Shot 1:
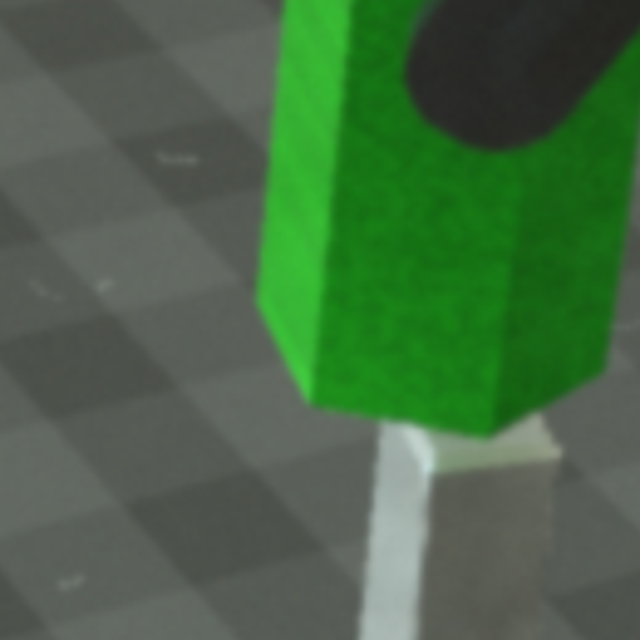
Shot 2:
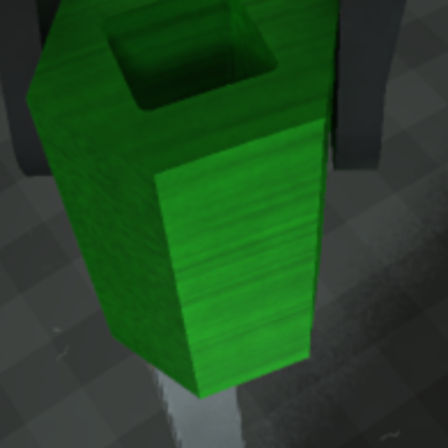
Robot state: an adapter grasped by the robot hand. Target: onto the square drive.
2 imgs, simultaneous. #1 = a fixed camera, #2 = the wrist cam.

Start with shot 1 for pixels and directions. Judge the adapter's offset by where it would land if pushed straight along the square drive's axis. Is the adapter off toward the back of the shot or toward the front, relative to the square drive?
Toward the front
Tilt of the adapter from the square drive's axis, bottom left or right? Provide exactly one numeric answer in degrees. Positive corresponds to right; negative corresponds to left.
-0.7
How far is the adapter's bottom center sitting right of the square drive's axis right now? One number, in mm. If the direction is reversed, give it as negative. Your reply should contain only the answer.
-4.4
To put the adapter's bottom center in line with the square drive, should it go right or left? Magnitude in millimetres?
Right, 4.4 mm
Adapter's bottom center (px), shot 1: (430, 340)
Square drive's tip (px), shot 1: (473, 413)
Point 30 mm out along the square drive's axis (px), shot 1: (505, 123)
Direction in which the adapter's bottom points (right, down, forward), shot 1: [-0.11, 0.82, 0.56]
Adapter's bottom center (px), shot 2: (217, 297)
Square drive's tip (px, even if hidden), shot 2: (175, 310)
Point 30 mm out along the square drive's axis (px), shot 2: (149, 200)
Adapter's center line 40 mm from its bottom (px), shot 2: (194, 109)
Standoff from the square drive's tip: 12.0 mm
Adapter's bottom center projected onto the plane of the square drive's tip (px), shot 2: (223, 334)
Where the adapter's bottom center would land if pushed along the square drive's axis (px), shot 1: (418, 455)
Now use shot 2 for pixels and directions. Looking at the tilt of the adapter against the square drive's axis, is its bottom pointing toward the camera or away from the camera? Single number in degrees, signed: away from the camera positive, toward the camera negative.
-0.6
